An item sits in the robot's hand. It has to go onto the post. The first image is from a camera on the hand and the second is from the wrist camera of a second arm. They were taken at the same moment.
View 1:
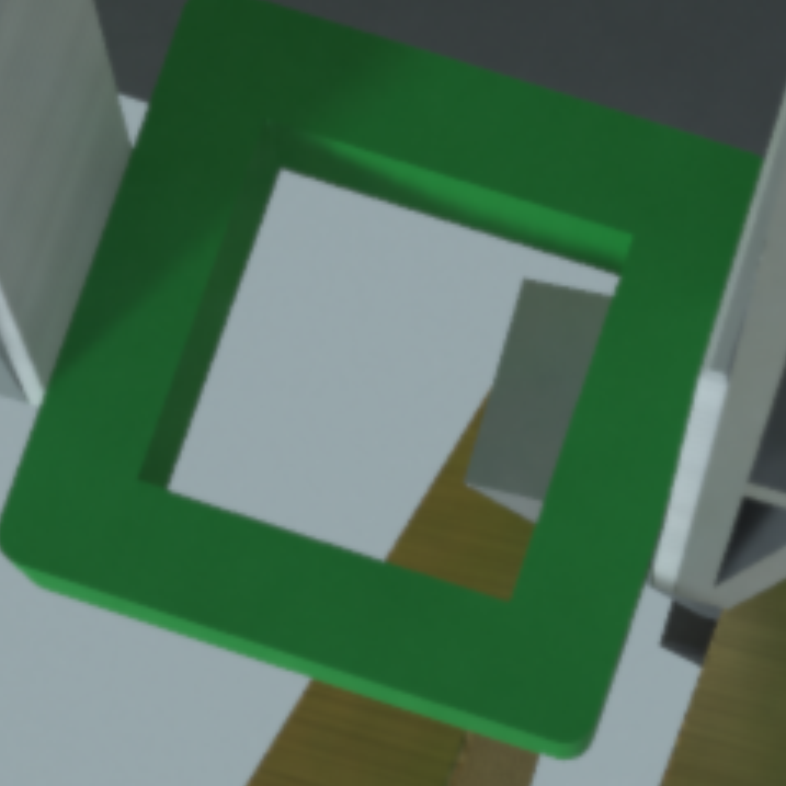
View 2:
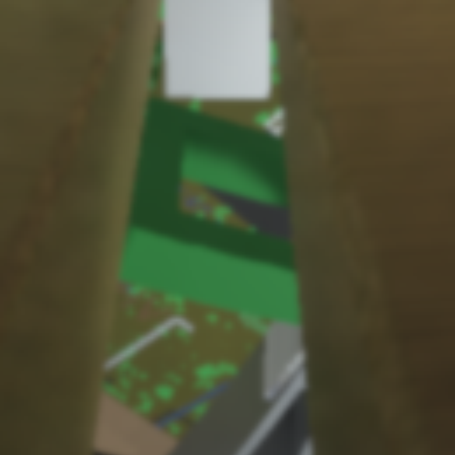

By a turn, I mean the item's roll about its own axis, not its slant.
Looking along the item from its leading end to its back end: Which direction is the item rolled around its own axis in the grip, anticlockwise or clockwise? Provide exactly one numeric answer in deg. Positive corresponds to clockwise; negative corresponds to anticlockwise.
-1.6
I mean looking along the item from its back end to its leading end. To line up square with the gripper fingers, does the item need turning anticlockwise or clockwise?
anticlockwise
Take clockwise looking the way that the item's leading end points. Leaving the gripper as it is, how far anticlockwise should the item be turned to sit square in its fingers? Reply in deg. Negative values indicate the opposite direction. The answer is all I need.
1.6
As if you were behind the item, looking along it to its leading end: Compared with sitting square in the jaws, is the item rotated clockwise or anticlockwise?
clockwise
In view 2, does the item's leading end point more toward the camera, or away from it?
toward
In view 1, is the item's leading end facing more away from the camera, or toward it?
away
